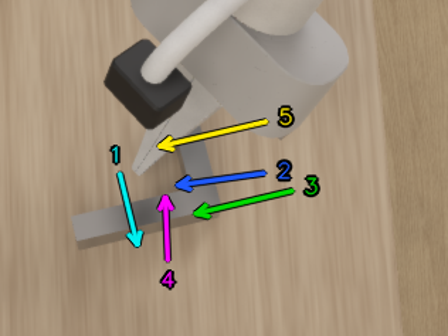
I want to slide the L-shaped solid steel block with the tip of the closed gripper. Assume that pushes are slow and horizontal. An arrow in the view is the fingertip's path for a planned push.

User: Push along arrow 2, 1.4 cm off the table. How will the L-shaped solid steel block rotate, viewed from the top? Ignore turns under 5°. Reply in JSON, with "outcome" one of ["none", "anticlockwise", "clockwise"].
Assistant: {"outcome": "none"}
